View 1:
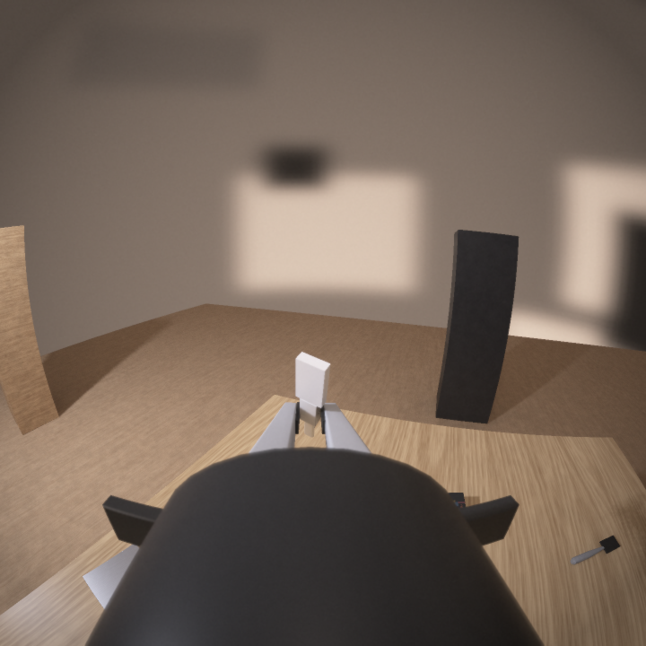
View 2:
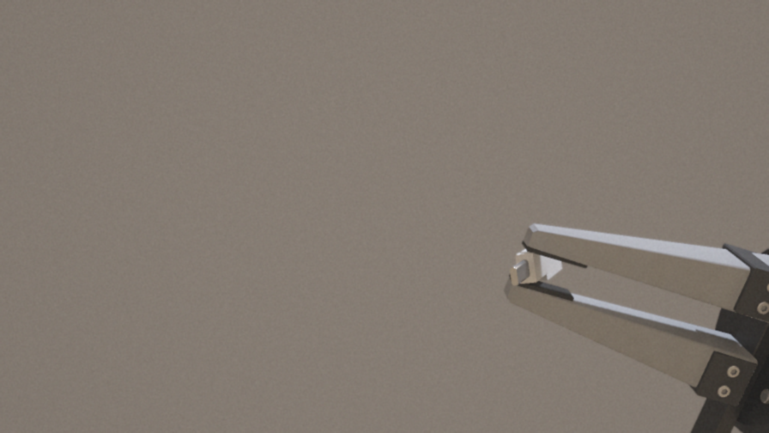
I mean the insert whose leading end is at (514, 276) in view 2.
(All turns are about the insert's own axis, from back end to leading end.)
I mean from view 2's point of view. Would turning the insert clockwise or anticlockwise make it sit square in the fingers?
Clockwise
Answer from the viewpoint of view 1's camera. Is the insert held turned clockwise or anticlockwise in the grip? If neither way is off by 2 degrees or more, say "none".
Clockwise
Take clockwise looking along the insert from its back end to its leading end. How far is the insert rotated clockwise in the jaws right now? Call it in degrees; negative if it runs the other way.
30
